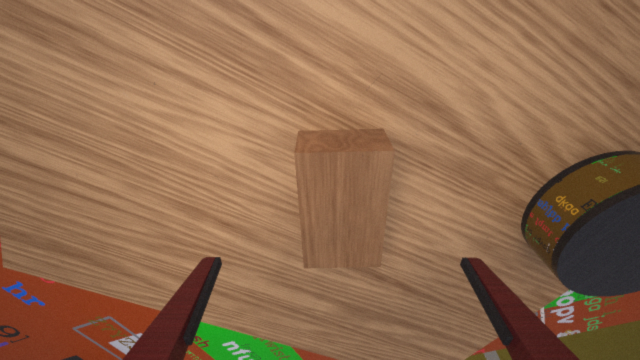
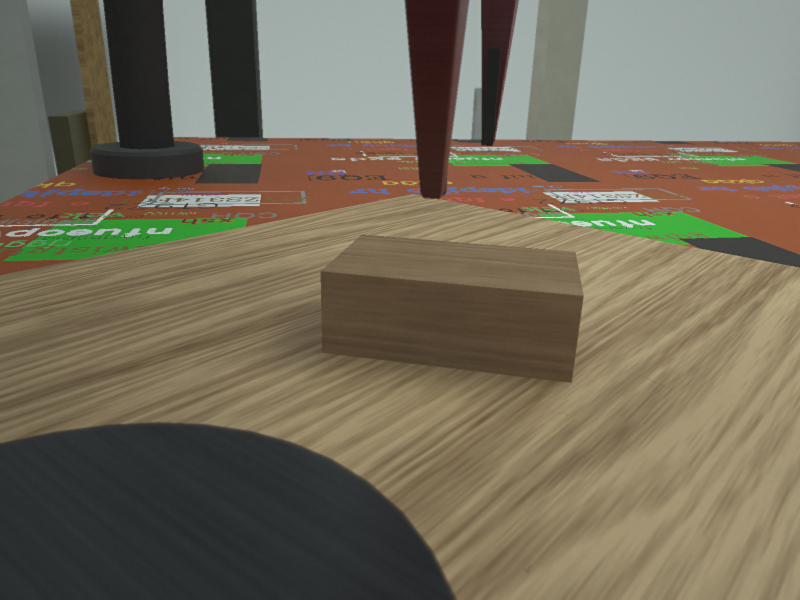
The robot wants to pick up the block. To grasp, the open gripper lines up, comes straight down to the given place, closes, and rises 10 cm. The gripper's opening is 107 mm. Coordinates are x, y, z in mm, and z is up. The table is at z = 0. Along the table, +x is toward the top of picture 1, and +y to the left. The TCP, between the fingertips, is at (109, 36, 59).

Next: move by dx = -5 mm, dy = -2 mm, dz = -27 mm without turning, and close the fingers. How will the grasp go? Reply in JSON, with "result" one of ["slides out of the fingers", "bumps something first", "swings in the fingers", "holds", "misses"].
{"result": "misses"}
